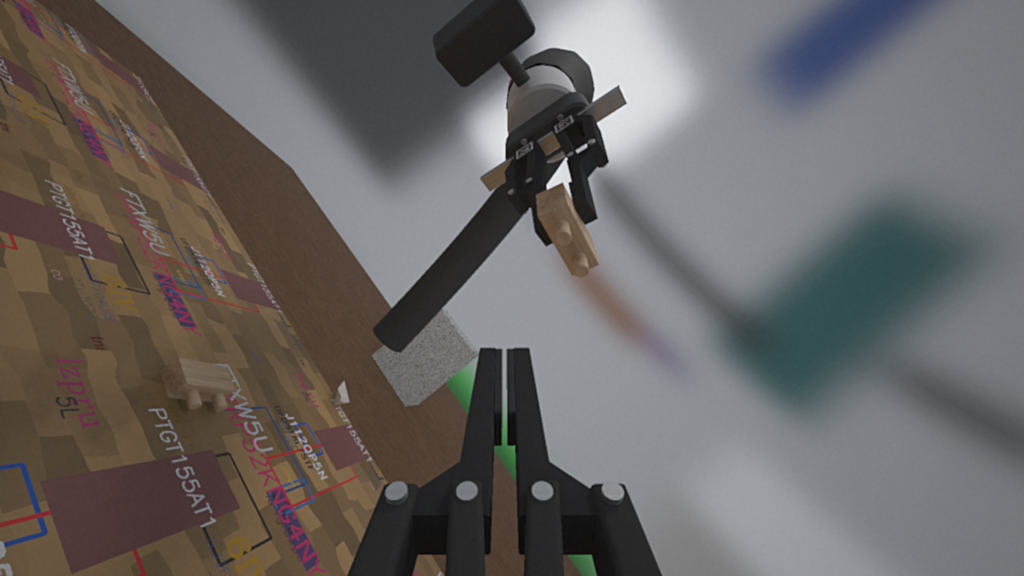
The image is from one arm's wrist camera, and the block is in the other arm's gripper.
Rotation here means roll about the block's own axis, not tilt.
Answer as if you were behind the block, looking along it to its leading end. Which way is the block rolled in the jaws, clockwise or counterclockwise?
Counterclockwise
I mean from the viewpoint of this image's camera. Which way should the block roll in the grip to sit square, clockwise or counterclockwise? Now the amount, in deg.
5.1 degrees counterclockwise
